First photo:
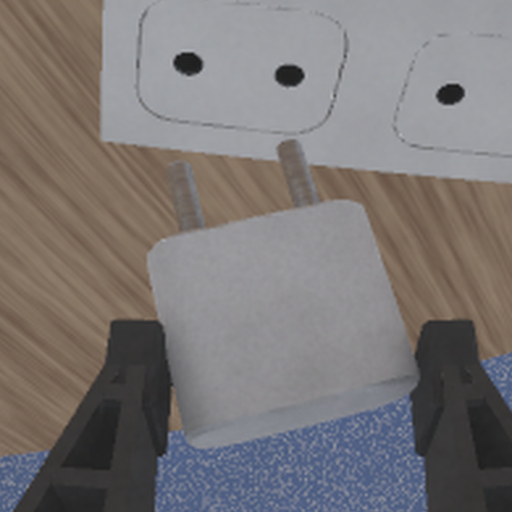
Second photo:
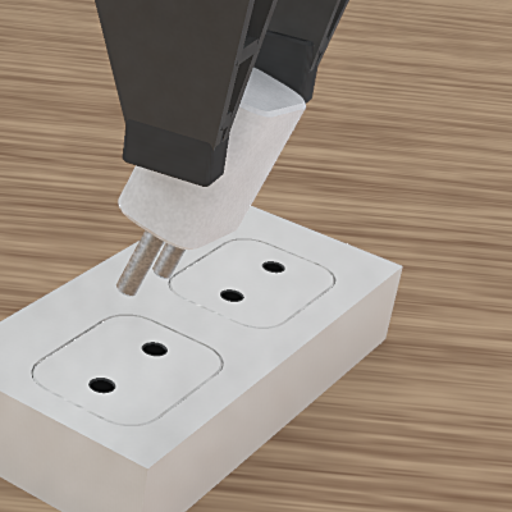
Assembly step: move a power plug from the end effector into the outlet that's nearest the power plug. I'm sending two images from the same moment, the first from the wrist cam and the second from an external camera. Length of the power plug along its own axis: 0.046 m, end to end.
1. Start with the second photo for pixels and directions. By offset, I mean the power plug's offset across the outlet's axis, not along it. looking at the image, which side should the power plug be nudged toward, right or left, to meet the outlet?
left
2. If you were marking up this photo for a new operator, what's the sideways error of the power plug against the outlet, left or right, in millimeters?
Right, 0.8 mm
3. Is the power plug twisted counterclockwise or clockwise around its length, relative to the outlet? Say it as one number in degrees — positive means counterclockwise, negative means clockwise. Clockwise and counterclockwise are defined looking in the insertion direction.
+8
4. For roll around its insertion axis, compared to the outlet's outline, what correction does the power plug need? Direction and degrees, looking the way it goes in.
Clockwise 8°
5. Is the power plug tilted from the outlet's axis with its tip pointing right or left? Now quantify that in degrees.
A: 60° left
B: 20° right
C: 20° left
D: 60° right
C
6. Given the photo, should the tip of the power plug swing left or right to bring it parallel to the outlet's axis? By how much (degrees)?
right, 20°
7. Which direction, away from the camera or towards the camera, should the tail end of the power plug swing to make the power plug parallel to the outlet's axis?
towards
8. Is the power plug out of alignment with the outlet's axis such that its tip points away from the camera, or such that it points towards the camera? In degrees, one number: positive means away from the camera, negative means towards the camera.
-8
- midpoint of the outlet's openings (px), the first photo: (239, 69)
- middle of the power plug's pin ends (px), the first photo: (233, 155)
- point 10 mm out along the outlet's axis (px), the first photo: (236, 106)
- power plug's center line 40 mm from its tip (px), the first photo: (295, 382)
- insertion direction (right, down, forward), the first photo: [0.00, -0.64, 0.77]
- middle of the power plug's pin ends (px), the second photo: (143, 282)
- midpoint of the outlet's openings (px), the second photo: (129, 366)
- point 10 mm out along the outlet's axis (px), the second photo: (133, 326)
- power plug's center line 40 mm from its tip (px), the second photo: (236, 110)
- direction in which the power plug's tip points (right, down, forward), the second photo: [-0.43, 0.81, 0.39]
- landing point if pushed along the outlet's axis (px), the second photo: (132, 368)
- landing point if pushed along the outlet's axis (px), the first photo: (238, 74)
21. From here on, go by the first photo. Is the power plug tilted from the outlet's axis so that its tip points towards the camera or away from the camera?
towards
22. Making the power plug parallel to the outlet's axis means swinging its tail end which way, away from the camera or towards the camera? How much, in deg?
towards, 15°
